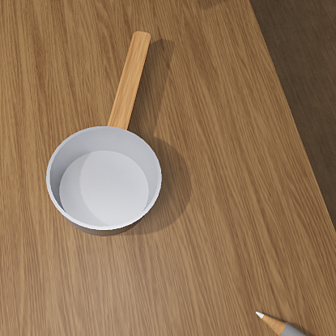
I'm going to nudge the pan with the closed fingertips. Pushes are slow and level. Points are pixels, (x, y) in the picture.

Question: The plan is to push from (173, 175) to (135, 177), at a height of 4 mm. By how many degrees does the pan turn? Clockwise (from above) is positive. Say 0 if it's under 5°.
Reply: 0
